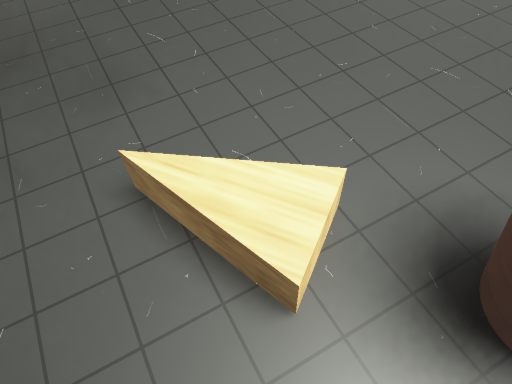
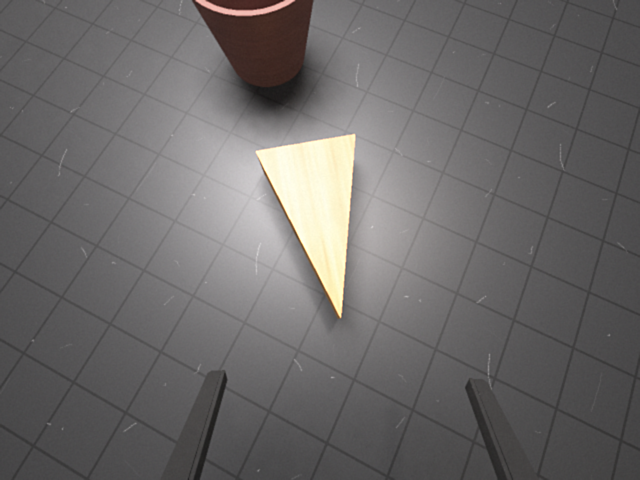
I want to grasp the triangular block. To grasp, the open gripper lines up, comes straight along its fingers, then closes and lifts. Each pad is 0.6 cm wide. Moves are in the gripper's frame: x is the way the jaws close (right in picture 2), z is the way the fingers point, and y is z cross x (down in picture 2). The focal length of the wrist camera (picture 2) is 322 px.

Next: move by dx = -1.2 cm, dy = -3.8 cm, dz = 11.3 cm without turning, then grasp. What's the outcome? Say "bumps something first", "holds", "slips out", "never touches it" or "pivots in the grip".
never touches it
